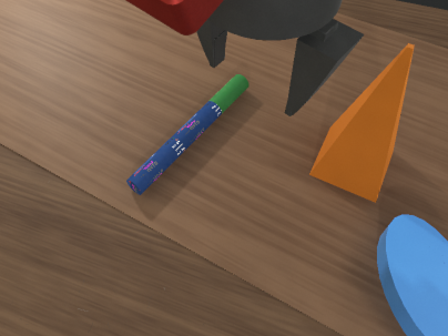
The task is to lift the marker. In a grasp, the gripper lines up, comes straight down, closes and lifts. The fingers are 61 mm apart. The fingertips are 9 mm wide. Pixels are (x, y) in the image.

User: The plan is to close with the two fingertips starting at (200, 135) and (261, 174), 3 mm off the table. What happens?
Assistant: A finger hits the marker on the way in.
